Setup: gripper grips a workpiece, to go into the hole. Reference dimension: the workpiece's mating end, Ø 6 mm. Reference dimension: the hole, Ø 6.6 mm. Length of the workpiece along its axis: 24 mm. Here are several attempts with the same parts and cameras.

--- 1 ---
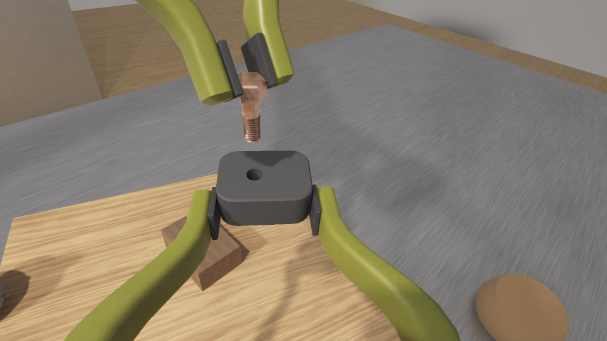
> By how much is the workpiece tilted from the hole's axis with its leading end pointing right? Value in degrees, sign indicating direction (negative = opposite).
0
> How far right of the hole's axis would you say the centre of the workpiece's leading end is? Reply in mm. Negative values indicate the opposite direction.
-0.2
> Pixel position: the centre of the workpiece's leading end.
(252, 137)

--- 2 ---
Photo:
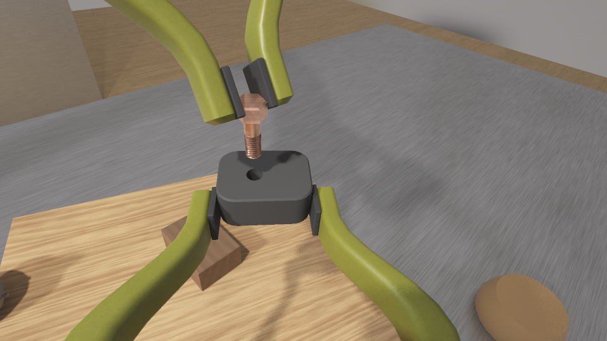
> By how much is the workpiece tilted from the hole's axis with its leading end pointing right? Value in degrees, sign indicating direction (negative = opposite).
0
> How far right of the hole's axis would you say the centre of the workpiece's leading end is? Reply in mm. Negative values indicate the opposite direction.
0.0
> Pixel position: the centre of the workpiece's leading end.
(253, 153)

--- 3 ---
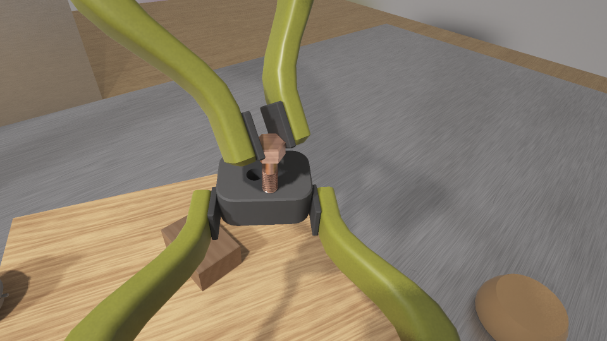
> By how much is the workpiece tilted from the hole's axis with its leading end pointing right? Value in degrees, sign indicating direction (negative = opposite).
0
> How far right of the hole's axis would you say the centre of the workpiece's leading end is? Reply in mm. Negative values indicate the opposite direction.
5.8
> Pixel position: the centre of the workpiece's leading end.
(269, 187)

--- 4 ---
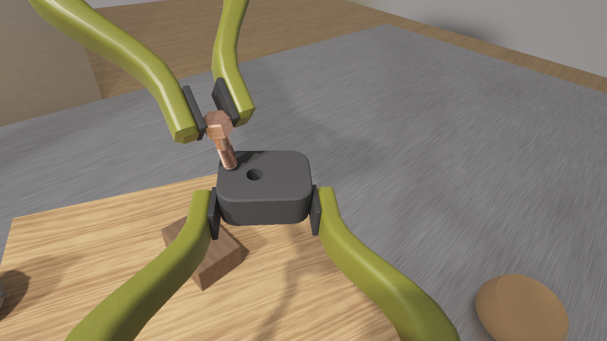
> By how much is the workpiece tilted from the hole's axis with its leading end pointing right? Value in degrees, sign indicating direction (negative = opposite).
8
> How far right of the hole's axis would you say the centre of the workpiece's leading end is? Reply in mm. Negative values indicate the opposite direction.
-9.3
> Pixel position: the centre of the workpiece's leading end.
(230, 164)
